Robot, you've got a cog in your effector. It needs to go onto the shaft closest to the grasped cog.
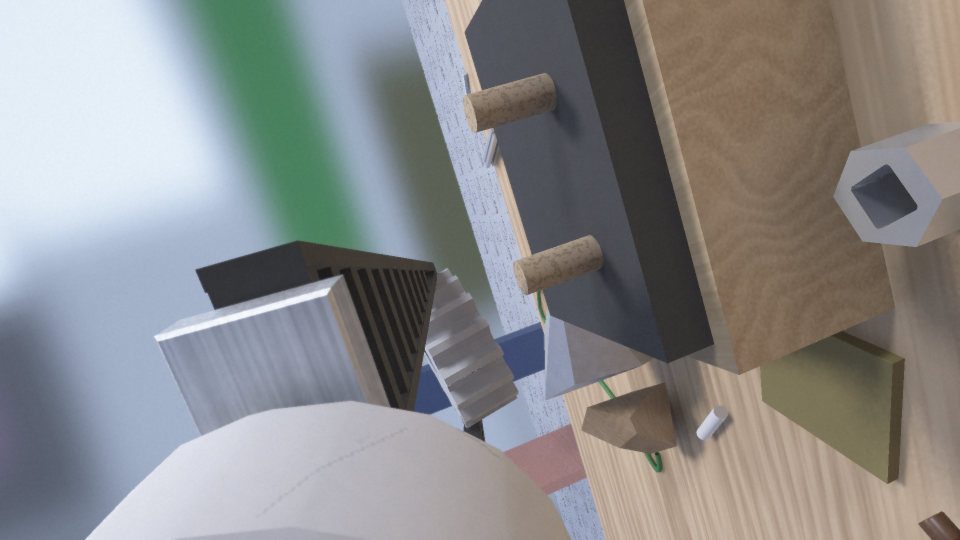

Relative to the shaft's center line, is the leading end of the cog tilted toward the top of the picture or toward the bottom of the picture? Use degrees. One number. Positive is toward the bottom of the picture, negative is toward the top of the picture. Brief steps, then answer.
Leading end at (479, 333)
10 mm back along its center line: (453, 347)
If it were straight, that would be at (451, 343)
The difference has a component of 4.7 px toward the bottom of the picture
At about 3.07 px/mm, that's 4.7 / 3.07 = 1.5 mm
Its rear end leans asin(1.5 / 10) = 9° that way, so its leading end points toward the top of the picture
=> -9

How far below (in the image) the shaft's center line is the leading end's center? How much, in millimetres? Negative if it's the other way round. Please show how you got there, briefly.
Leading end at (479, 333), shaft at (520, 278)
Gap along the axis ≈ 19.3 mm
Pushed straight on, it lands at (532, 313)
Its miss has a component of 37.2 px toward the bottom of the picture
Scale that way ≈ 2.96 px/mm
Offset = 37.2 / 2.96 = 12.6 mm
=> 12.6

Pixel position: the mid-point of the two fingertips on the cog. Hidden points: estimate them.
(452, 344)

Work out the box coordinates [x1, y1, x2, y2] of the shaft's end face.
[513, 261, 528, 295]

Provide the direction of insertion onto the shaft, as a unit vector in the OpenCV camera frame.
[0.93, -0.32, 0.20]

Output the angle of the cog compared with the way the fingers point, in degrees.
72°
